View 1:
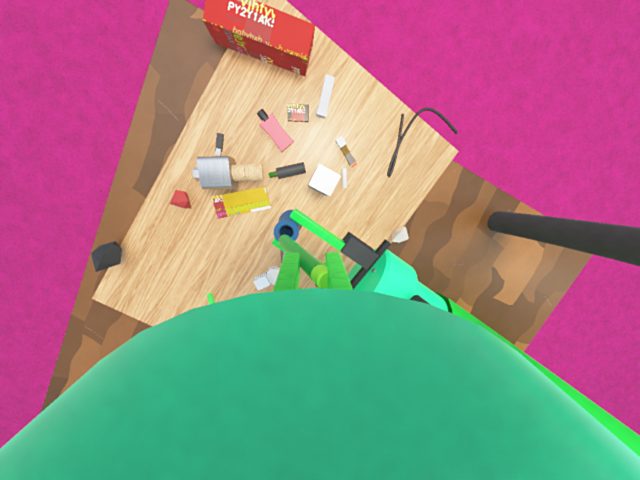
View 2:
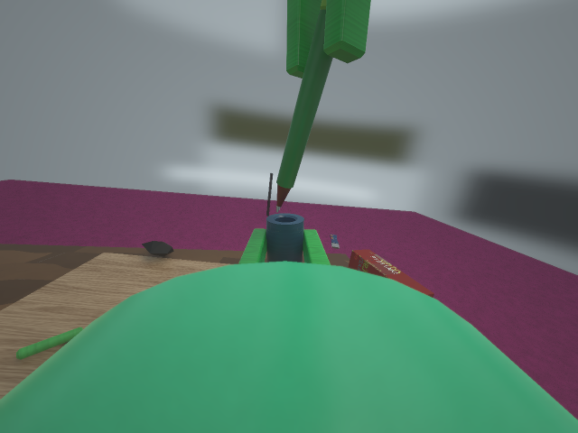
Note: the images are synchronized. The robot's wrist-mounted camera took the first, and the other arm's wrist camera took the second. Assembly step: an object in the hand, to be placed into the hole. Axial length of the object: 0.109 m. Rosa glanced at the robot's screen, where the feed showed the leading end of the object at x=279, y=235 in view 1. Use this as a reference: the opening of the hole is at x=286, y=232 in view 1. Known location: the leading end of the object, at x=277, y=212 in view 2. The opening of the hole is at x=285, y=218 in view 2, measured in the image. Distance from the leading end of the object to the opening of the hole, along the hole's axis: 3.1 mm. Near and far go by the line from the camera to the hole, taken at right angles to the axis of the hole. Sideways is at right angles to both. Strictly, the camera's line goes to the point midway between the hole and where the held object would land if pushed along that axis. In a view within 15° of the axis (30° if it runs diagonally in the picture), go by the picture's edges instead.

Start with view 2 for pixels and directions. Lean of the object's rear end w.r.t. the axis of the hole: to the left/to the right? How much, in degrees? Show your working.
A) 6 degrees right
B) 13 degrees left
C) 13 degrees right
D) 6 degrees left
Leading end at x=277, y=212
50 mm back along its center line: x=298, y=135
If it were straight, that would be at x=277, y=131
The difference has a component of 20.4 px to the right
At about 1.76 px/mm, that's 20.4 / 1.76 = 11.6 mm
Its rear end leans asin(11.6 / 50) = 13° that way, so its leading end points to the left
Answer: C

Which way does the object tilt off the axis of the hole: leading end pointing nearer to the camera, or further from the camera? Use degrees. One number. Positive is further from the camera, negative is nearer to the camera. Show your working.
If it were straight, the object would be seen about 74° from end-on
It's seen about 58° from end-on
Its rear end leans 74 - 58 = 16° nearer to the camera, so its leading end points further from the camera
Answer: +16

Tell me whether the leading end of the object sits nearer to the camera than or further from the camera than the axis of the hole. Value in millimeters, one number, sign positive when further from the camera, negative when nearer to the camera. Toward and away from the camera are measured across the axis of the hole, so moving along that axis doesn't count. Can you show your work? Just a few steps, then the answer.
View 2: leading end at x=277, y=212, hole at x=285, y=218
View 1: leading end at x=279, y=235, hole at x=286, y=232
Let g be the gap along the axis, d the offset away from view 2's camera, and s the offset to the right in view 2
s ≈ -5.4 mm
In view 2 it looks 4.2 mm out along the axis: 0.95 g + 0.3 d + 0.01 s = 4.2
In view 1 it looks -5.1 mm across the axis (right is positive): -0.99 d + 0.17 s = -5.1
Solving: g = 3.1 mm, d = 4.2 mm
Answer: +4.2

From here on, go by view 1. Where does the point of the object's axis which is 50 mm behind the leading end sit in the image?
x=294, y=249

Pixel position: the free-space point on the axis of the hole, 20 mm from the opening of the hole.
x=283, y=238

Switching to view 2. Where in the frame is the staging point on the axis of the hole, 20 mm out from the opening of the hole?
x=285, y=188

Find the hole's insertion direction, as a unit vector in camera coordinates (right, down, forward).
[-0.02, 0.96, 0.29]

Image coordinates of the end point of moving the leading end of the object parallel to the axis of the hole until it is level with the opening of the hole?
x=277, y=216

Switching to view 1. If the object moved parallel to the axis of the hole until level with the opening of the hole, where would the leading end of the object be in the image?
x=279, y=234

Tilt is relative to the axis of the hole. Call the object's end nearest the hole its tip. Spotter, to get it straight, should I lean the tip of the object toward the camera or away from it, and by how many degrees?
Toward the camera, 12°

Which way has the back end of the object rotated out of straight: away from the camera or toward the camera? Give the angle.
Toward the camera, 12°
